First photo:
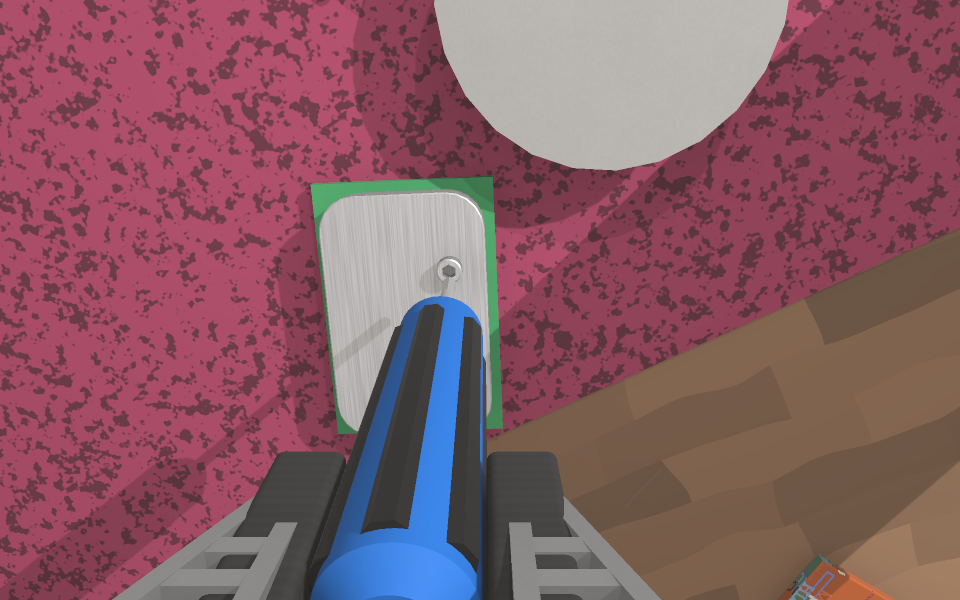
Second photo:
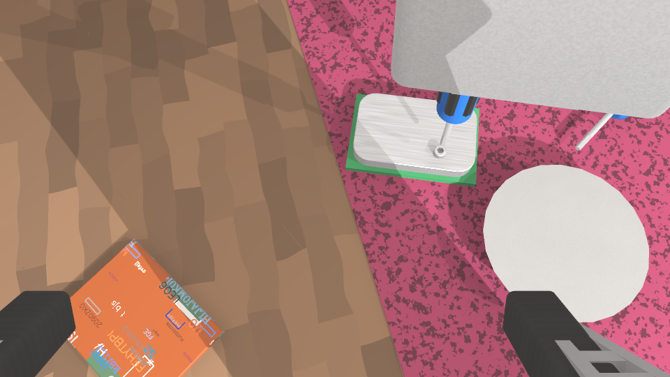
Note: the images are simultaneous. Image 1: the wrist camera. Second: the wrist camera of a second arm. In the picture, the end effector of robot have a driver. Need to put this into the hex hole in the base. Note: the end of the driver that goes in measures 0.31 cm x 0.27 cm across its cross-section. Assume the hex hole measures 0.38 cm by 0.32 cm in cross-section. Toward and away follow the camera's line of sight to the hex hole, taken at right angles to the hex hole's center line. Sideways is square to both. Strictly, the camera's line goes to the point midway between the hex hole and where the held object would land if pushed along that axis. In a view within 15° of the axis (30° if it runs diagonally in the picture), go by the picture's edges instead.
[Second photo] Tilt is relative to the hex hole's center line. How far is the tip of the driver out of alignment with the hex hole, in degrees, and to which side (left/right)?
2.4 degrees, right
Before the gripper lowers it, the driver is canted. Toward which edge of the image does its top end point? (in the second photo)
Left
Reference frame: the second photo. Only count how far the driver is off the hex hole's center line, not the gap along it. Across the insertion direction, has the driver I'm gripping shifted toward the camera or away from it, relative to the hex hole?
It has shifted toward the camera.
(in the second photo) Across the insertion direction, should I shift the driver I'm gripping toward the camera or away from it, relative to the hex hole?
I should shift it away from the camera.
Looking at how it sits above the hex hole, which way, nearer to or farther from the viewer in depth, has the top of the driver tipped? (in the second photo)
Toward the viewer
